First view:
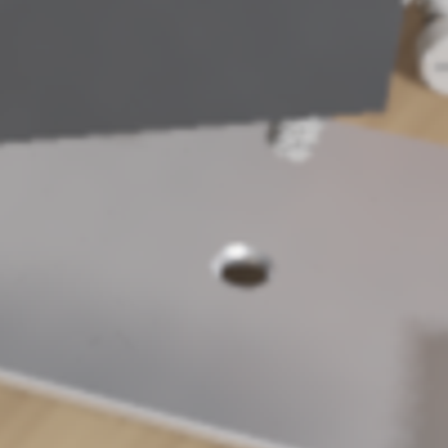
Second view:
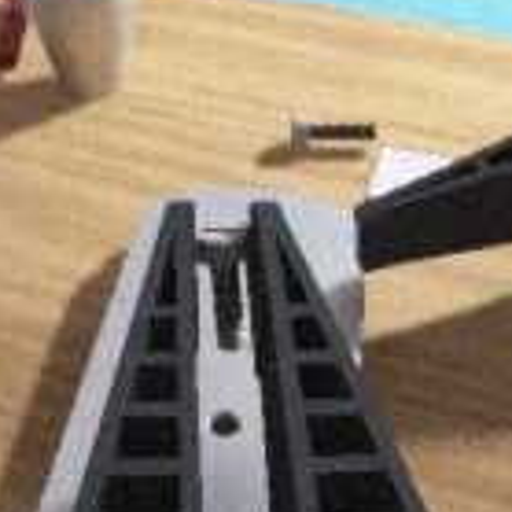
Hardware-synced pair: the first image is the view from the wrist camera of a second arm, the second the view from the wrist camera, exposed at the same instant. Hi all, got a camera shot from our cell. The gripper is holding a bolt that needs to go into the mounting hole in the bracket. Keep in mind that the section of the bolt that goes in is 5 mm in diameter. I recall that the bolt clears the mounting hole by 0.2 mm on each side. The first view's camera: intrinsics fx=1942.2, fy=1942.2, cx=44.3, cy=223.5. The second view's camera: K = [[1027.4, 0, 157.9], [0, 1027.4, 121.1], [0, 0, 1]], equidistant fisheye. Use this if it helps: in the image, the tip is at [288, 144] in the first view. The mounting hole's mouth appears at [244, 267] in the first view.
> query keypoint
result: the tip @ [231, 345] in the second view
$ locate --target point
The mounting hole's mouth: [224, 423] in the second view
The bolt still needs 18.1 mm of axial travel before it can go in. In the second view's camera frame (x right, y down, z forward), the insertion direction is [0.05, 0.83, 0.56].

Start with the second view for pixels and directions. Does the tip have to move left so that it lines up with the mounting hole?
Yes
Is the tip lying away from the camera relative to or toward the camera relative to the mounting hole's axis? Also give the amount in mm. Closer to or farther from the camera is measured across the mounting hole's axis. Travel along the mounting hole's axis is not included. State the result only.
Away, 3.0 mm
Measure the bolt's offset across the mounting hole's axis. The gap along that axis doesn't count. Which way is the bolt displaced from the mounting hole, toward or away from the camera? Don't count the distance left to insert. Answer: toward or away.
away
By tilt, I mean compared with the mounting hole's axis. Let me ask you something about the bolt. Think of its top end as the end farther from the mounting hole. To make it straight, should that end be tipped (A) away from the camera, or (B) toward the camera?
B
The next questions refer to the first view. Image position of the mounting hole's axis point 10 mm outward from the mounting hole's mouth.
[252, 194]
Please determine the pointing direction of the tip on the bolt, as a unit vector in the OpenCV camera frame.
[-0.27, 0.75, 0.60]
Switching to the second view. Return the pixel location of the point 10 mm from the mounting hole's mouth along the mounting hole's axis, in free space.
[224, 388]
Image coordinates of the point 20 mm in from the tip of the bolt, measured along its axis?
[222, 243]
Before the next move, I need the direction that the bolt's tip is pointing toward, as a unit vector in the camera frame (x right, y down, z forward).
[0.11, 0.93, 0.34]
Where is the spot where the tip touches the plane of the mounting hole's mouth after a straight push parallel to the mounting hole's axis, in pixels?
[231, 411]
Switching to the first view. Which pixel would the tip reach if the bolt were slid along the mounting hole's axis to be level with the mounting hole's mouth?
[271, 280]
